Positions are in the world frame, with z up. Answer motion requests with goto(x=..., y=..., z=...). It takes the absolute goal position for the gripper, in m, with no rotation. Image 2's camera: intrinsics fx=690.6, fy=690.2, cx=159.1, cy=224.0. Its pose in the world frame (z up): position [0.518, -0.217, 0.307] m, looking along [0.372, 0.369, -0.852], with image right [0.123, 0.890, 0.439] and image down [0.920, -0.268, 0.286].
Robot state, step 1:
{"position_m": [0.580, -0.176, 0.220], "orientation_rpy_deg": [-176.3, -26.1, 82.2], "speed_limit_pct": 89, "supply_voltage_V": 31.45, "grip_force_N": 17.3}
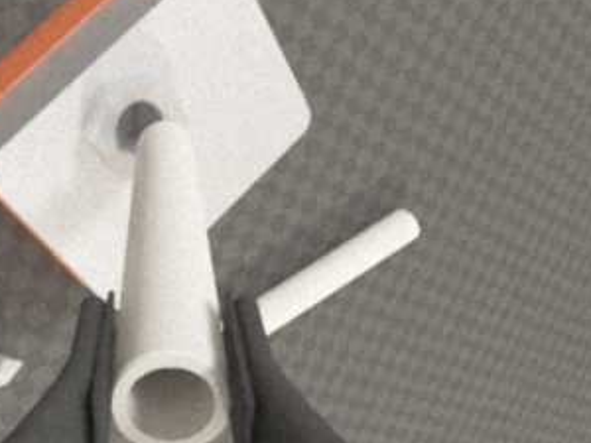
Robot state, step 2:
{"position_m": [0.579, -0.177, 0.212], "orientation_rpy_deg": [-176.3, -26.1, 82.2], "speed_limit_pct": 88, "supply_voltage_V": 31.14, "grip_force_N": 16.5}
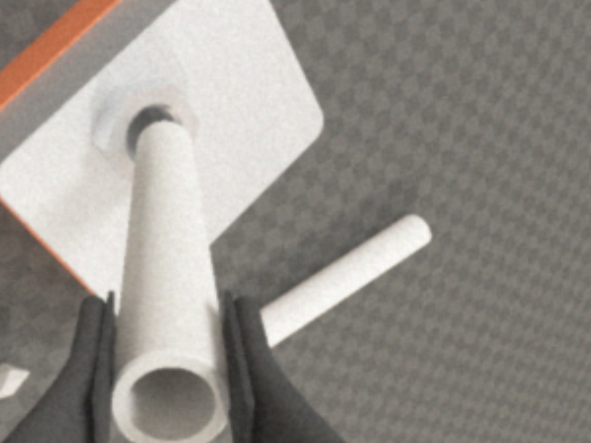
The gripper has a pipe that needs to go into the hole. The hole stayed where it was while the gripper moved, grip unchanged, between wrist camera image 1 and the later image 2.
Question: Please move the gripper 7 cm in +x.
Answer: goto(x=0.649, y=-0.177, z=0.212)
